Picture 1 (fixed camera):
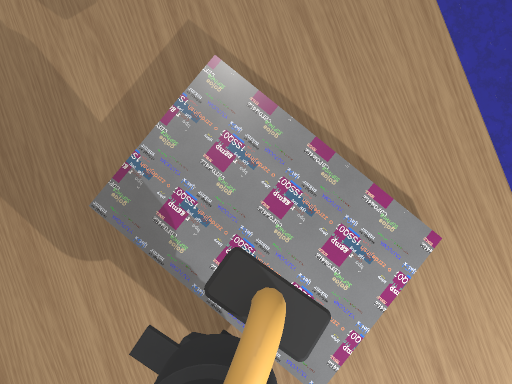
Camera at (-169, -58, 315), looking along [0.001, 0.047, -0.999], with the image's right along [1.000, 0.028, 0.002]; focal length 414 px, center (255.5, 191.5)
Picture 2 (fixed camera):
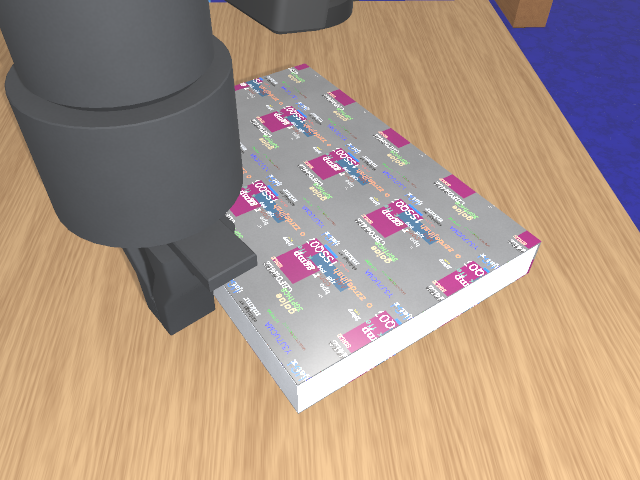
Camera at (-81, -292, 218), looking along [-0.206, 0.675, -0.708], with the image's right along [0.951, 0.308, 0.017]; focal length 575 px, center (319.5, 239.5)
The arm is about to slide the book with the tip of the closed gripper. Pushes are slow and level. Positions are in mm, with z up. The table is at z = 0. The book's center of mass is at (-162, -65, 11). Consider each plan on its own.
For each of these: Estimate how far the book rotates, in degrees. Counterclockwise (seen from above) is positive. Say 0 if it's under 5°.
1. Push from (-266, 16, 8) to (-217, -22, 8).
0
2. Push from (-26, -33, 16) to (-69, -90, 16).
-16
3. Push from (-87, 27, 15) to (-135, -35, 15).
0
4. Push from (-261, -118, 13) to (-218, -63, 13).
-15
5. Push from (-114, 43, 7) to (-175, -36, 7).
17
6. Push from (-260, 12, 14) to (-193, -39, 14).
0
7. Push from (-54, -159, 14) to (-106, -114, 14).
0
